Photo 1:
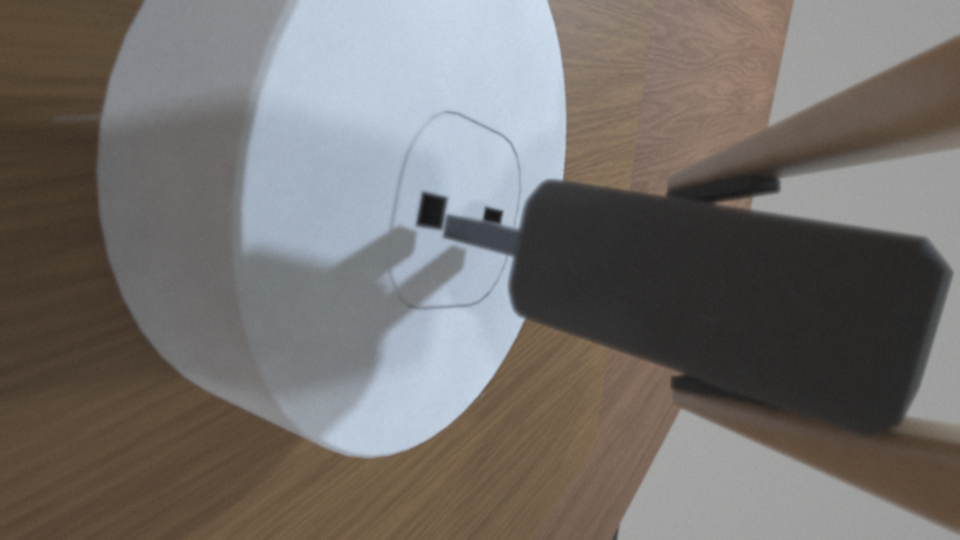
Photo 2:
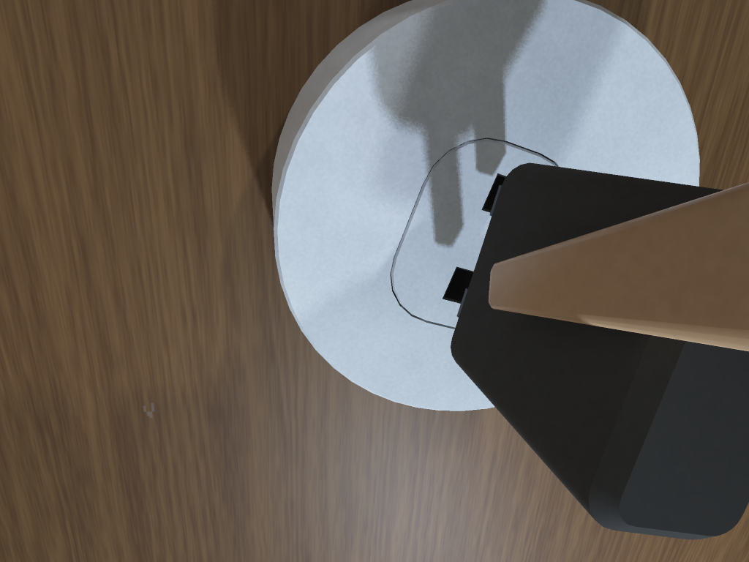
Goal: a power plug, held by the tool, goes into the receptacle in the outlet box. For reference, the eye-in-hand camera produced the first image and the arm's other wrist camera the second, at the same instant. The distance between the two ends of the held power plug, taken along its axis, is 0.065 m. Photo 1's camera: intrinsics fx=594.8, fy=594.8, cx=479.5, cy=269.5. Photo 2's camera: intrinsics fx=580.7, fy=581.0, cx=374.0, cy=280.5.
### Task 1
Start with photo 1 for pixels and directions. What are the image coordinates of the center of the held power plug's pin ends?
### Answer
(495, 232)

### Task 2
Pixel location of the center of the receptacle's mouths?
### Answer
(464, 217)

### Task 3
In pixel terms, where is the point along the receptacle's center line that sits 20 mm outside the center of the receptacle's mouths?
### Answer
(563, 237)

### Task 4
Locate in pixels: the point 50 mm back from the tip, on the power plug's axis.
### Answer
(789, 303)

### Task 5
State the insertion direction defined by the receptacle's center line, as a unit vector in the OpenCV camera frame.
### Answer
[-0.86, -0.21, 0.47]

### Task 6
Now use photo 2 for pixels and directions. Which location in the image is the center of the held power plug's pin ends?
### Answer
(485, 253)

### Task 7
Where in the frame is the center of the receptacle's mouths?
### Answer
(480, 242)

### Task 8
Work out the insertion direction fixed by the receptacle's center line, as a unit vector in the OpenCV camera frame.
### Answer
[-0.17, -0.43, 0.89]

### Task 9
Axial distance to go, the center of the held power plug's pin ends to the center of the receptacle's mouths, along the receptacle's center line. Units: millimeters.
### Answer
6.9 mm

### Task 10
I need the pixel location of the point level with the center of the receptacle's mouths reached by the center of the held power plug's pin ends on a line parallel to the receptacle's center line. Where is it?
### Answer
(474, 241)

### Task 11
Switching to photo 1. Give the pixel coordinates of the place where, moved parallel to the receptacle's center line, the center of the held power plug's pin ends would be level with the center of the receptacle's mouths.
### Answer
(463, 225)

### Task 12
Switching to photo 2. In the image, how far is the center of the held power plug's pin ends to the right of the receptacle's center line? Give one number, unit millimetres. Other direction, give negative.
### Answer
-1.5

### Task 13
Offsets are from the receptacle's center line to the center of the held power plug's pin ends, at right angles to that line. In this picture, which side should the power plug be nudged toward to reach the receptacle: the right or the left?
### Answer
It should be nudged toward the right.

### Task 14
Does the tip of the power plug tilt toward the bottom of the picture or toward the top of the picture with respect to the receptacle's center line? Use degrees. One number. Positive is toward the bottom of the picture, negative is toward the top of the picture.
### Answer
10

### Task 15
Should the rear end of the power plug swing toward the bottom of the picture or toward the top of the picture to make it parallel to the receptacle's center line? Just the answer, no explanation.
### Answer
down

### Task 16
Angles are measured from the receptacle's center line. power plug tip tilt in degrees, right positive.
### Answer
-2

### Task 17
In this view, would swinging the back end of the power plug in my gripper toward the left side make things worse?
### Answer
No
